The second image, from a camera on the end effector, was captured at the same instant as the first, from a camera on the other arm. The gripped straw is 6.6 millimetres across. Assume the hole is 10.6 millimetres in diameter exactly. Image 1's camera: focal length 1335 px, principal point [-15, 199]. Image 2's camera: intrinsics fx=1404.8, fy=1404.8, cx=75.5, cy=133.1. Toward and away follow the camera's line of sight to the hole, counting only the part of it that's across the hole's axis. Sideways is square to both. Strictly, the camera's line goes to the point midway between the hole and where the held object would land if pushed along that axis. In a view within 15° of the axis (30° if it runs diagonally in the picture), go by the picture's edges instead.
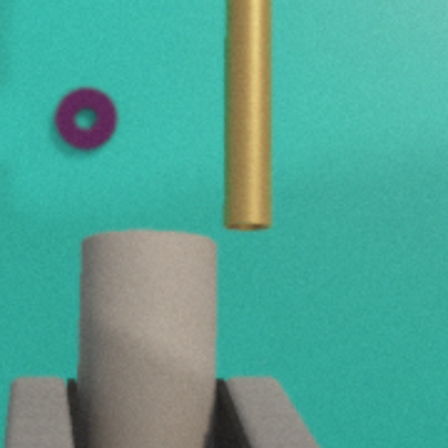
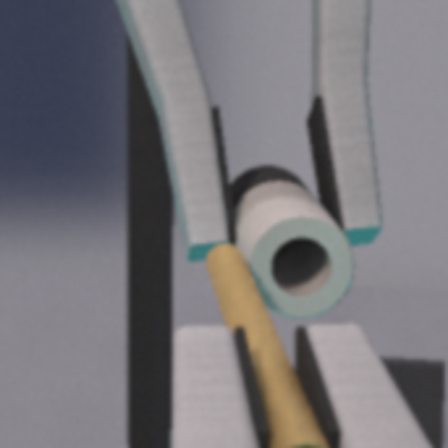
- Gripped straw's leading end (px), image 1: [247, 227]
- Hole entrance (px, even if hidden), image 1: [148, 241]
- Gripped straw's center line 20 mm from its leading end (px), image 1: [248, 85]
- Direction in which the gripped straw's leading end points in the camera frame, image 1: [-0.04, 0.98, -0.18]
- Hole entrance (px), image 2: [301, 266]
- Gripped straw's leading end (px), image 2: [225, 262]
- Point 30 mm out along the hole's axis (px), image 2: [330, 315]
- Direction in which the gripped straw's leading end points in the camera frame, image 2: [0.01, -0.15, 0.99]
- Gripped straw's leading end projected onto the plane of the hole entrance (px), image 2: [224, 259]
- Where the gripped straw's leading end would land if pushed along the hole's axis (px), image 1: [247, 242]

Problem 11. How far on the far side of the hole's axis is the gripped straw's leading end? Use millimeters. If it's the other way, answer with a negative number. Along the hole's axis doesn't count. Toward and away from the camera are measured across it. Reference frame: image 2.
-7

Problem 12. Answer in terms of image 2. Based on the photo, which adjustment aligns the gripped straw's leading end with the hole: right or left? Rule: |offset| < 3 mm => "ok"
Right

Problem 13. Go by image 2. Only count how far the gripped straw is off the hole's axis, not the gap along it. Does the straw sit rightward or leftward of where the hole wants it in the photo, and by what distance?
Leftward, 11 mm
